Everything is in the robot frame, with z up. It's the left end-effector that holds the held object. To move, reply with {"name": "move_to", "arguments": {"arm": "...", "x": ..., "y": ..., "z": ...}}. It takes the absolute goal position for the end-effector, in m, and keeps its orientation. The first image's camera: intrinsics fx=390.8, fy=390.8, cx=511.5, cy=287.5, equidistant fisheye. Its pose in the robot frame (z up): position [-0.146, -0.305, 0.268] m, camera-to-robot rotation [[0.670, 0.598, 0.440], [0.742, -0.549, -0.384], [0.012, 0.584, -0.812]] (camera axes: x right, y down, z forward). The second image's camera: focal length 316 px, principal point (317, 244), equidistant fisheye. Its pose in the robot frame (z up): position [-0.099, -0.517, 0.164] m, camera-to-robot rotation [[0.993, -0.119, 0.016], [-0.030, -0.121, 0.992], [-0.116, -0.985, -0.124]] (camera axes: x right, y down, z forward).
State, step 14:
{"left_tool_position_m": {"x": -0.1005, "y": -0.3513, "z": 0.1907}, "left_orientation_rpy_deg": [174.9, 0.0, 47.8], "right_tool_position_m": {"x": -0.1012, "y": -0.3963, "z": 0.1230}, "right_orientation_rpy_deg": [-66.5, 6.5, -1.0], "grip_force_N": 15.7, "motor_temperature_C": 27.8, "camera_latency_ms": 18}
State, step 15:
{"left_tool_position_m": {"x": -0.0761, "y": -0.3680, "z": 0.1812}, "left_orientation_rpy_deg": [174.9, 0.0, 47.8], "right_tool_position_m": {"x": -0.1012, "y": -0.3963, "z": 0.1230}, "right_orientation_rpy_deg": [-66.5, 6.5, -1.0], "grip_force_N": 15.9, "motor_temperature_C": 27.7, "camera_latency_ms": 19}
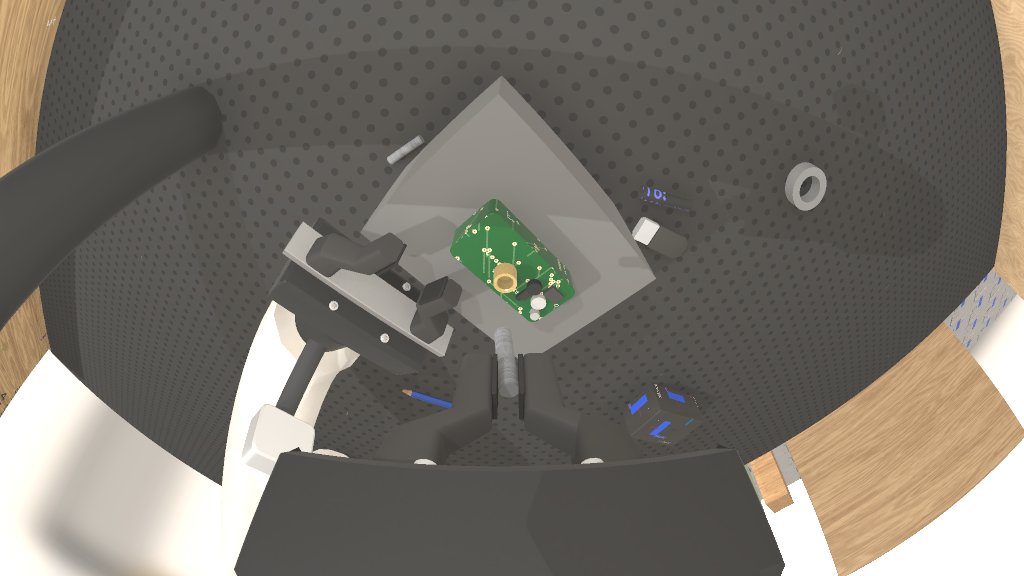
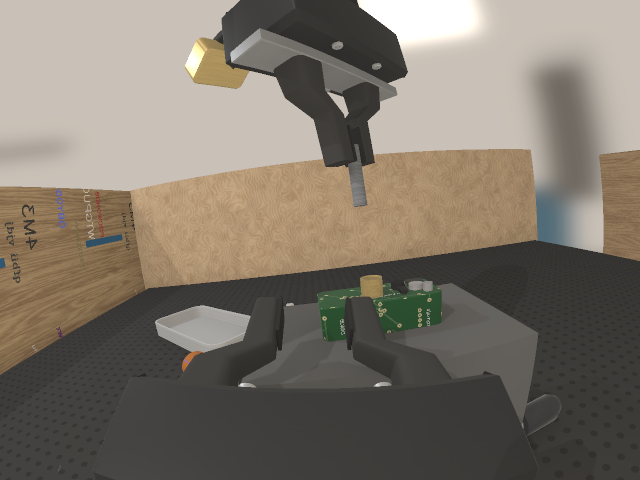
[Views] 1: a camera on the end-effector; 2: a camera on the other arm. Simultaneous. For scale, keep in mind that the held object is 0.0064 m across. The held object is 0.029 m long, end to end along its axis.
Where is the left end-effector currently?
{"x": -0.0761, "y": -0.3680, "z": 0.1812}

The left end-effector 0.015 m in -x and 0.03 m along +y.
{"name": "move_to", "arguments": {"arm": "left", "x": -0.0911, "y": -0.3380, "z": 0.1812}}

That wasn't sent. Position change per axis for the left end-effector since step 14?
{"x": 0.0244, "y": -0.0167, "z": -0.0095}
